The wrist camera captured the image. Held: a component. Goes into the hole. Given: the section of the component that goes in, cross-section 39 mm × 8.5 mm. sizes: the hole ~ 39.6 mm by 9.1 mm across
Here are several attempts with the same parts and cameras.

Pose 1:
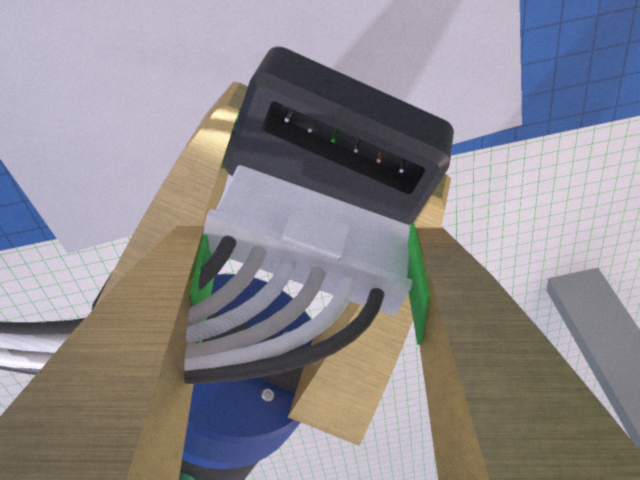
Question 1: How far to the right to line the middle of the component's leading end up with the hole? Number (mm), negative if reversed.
0

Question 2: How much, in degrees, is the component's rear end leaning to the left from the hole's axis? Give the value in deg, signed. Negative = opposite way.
-1

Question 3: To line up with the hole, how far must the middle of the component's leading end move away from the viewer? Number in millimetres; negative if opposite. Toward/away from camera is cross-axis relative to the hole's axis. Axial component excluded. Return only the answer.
0

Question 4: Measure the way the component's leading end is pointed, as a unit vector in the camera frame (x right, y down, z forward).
[0.20, -0.64, 0.74]

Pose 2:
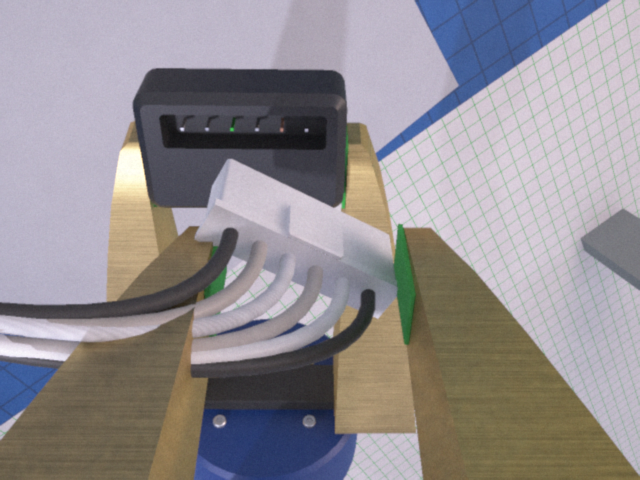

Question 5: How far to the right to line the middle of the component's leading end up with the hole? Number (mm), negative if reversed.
-15

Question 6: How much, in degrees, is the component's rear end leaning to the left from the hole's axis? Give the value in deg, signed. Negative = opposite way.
0

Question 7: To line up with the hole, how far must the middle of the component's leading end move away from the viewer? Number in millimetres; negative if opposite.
-3

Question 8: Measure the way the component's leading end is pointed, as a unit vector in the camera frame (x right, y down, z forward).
[-0.01, -0.60, 0.80]

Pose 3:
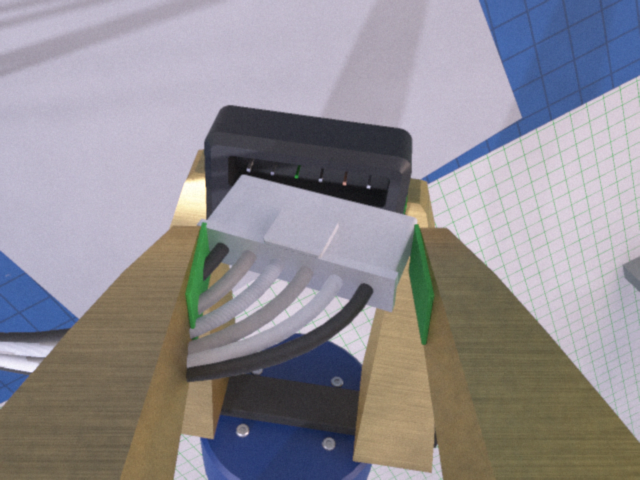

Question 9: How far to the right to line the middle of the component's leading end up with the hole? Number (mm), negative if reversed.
-5

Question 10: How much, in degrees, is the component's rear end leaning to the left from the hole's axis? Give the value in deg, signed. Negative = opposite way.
14

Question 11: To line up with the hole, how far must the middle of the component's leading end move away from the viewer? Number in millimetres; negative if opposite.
9

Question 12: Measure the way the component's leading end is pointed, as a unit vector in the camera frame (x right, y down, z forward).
[0.37, -0.65, 0.67]

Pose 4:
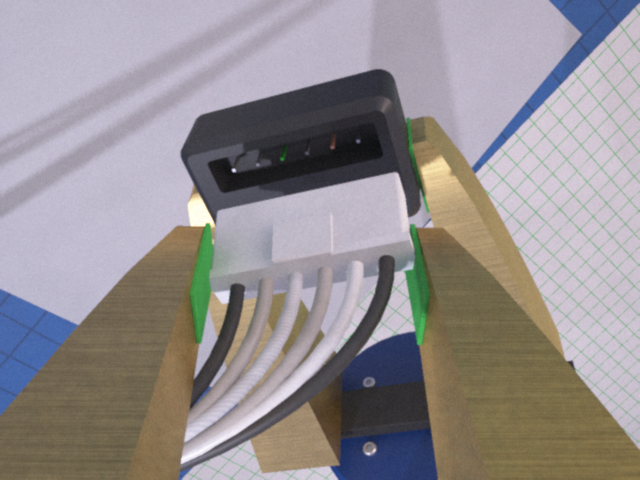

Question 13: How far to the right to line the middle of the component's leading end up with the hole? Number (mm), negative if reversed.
-5

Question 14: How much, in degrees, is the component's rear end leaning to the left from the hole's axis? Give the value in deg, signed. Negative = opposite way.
-8

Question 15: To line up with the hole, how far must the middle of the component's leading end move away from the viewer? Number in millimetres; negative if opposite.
-1

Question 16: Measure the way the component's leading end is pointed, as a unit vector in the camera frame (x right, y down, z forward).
[-0.01, -0.78, 0.63]

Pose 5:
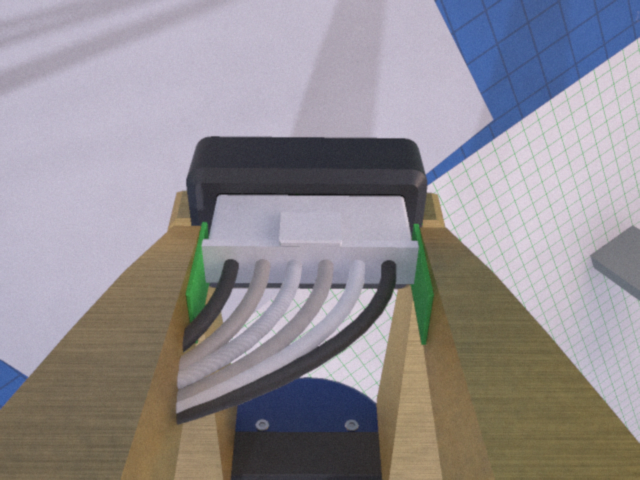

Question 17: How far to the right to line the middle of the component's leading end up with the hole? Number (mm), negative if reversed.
0

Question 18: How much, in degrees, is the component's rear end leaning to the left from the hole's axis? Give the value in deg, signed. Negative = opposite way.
0

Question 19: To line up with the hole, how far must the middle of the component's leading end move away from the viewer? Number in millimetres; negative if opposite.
0

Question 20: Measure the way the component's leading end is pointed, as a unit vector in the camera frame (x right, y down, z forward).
[-0.01, -0.60, 0.80]

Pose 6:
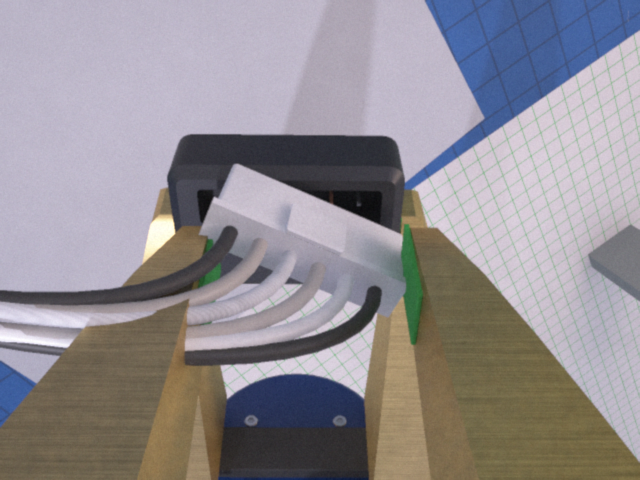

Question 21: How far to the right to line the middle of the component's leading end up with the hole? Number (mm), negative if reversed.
-5

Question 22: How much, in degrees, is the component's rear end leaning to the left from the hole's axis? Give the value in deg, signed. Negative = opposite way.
6

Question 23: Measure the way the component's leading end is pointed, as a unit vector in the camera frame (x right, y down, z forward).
[0.09, -0.54, 0.84]

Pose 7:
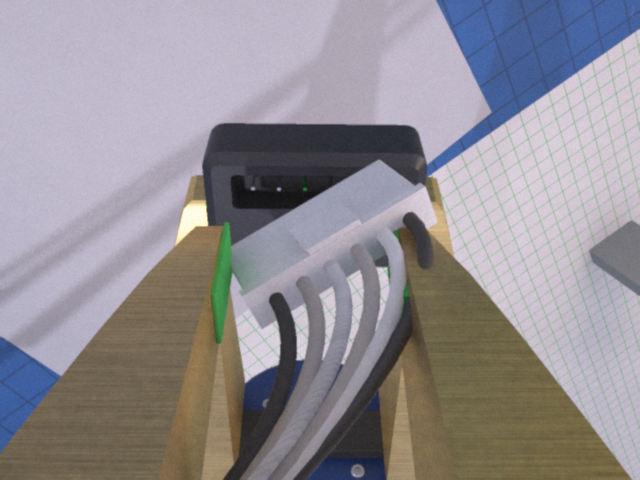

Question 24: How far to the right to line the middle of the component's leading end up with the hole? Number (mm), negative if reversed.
2

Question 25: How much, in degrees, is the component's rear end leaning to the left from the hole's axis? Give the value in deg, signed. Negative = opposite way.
-22

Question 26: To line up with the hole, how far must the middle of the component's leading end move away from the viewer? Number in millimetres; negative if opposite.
1

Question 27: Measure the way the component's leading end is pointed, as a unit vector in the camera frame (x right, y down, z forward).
[-0.38, -0.43, 0.82]
